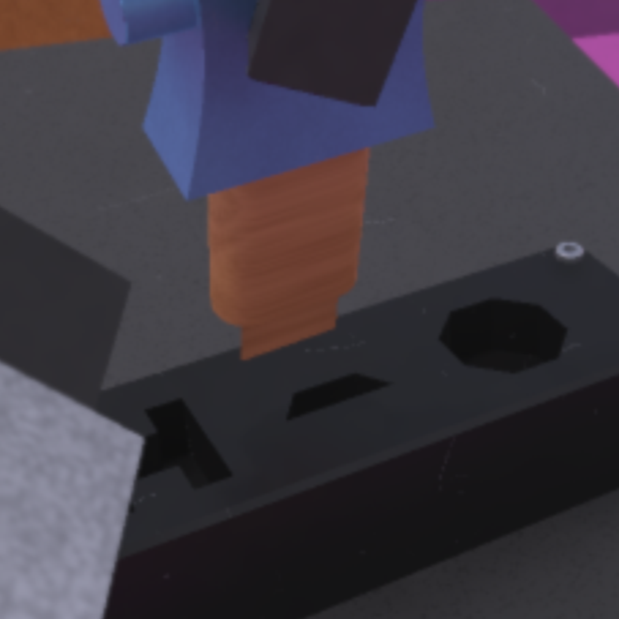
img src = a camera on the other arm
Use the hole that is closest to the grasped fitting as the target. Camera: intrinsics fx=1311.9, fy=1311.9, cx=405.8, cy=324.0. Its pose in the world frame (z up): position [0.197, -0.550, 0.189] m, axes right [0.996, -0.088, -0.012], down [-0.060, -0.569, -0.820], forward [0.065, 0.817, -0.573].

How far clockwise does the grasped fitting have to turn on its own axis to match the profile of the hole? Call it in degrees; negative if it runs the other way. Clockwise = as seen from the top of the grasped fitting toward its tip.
0

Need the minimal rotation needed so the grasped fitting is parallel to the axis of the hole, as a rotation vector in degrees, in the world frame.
[-15, -5, 0]

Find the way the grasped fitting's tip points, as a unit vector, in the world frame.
[-0.08, 0.27, -0.96]

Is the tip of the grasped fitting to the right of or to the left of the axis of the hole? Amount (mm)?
8 mm left

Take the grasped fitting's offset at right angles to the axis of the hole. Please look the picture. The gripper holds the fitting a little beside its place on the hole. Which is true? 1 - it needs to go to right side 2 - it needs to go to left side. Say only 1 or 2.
1

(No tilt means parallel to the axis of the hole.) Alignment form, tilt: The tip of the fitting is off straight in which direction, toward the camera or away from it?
The tip is off straight by 16° away from the camera.

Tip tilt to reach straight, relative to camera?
16° toward the camera.

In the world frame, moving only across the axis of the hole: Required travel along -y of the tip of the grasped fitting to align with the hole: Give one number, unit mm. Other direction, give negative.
-3

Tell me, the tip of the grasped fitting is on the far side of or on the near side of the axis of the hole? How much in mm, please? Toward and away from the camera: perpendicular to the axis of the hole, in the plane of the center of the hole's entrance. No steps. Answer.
3 mm to the near side

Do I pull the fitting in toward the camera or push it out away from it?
Push it out away from the camera, 3 mm.

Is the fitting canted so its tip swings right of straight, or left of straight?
Left

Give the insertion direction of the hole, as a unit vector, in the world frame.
[0.00, 0.00, -1.00]

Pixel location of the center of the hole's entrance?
(332, 392)

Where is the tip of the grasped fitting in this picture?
(283, 335)

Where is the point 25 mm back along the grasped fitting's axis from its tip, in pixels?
(286, 233)

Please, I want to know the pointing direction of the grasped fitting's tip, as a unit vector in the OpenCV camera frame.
[-0.10, 0.64, 0.76]

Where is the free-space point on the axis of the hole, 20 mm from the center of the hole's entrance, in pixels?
(327, 299)

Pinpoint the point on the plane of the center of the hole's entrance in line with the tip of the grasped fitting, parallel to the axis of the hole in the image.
(288, 406)

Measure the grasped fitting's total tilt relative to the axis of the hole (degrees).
16
